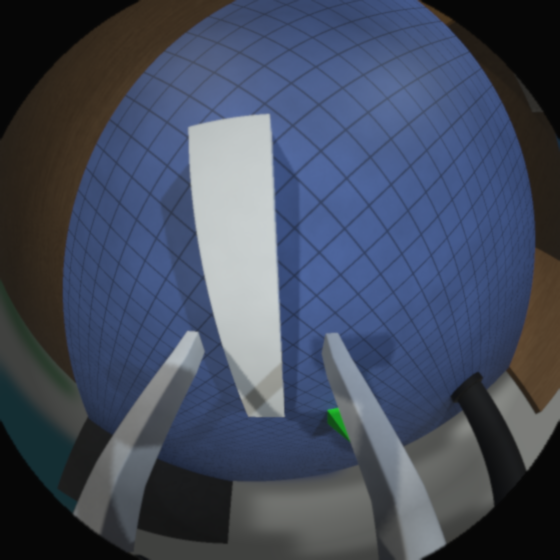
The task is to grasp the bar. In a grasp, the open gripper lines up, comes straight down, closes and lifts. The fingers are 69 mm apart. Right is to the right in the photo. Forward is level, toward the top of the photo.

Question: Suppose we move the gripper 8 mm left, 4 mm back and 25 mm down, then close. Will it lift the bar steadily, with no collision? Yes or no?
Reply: Yes

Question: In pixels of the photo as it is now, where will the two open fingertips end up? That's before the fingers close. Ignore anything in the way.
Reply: (203, 321) and (304, 322)

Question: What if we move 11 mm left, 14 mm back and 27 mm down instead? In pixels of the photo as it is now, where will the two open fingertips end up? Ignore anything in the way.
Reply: (203, 329) and (298, 331)
